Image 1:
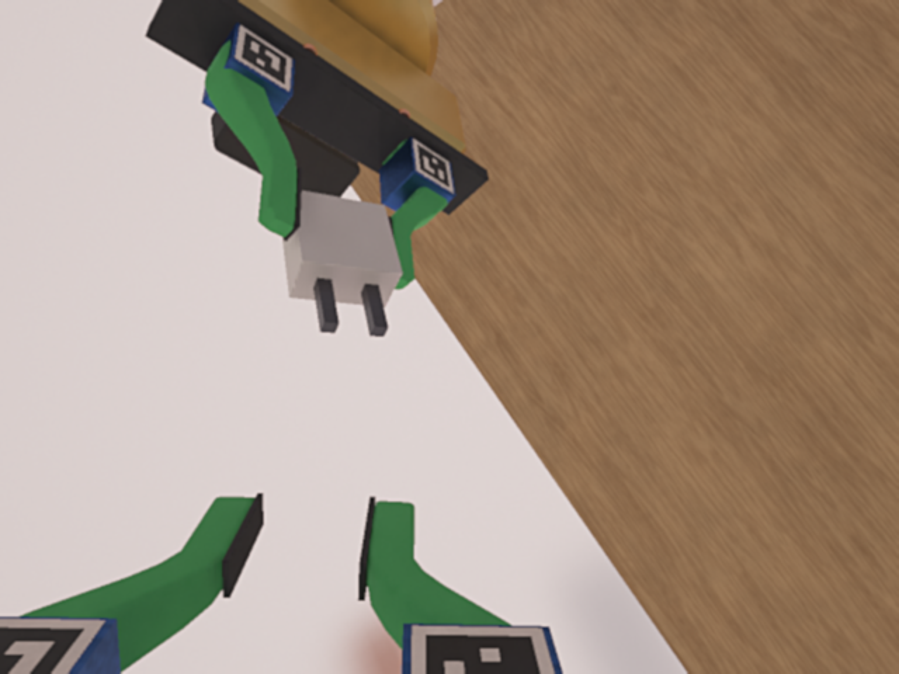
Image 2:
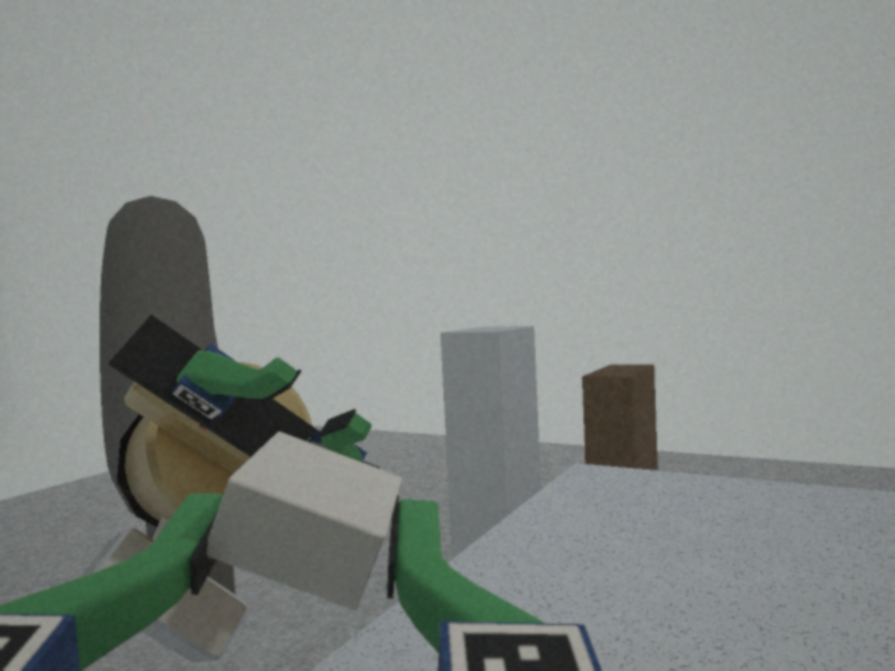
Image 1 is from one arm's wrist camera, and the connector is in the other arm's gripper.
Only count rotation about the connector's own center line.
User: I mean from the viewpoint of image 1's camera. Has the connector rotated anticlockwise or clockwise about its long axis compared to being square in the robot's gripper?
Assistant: Anticlockwise
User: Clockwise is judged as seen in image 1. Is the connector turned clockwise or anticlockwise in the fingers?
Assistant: Anticlockwise
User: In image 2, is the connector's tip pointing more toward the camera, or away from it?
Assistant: Away
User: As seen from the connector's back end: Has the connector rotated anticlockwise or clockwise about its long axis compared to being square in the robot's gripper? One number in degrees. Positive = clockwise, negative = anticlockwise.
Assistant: 17.7
